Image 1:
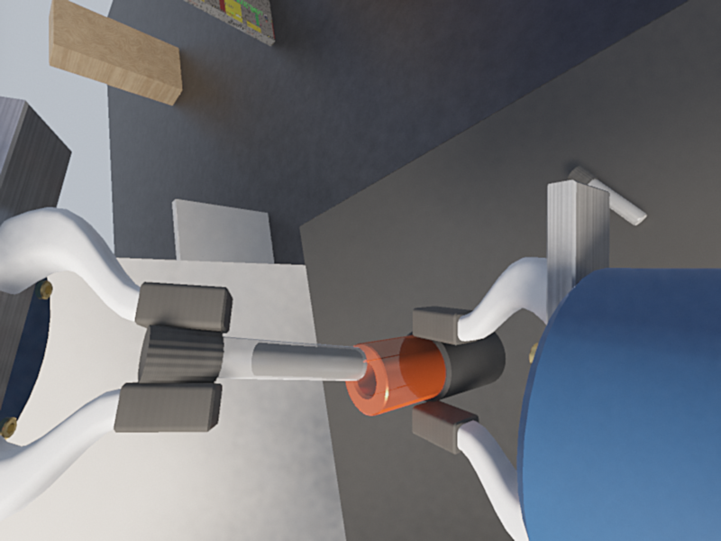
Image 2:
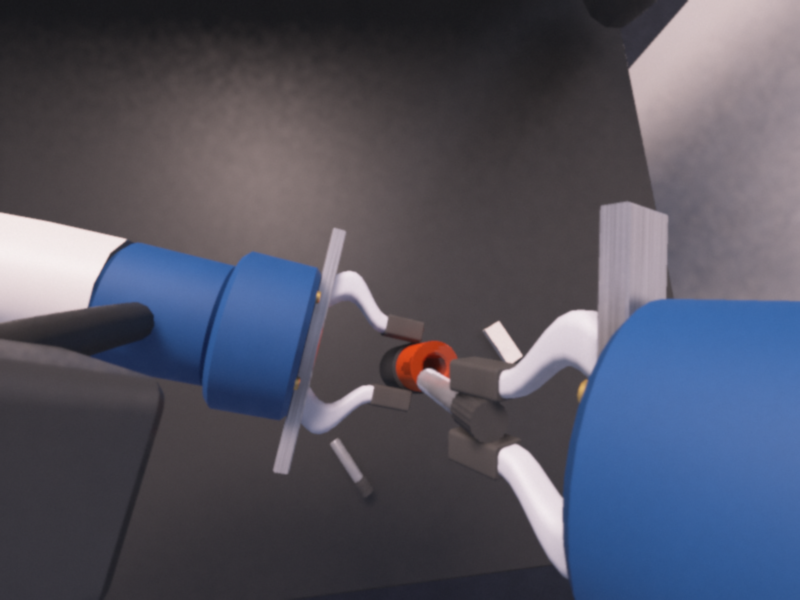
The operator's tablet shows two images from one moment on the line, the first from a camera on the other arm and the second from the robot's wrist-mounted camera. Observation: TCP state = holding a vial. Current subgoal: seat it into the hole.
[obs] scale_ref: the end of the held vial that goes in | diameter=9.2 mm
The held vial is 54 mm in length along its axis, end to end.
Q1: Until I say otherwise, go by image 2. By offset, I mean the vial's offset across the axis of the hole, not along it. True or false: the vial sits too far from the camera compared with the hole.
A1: False
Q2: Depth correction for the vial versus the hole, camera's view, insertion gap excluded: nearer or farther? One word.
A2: farther
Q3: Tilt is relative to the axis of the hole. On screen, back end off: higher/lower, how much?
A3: Lower, 11°
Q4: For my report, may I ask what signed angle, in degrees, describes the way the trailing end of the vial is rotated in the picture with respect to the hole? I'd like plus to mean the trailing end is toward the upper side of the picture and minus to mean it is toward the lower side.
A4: -11°
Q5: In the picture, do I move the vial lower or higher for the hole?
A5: Move it higher in the picture.
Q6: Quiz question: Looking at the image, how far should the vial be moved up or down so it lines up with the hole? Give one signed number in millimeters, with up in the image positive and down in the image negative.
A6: +5 mm
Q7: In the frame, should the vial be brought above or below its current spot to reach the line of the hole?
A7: Above
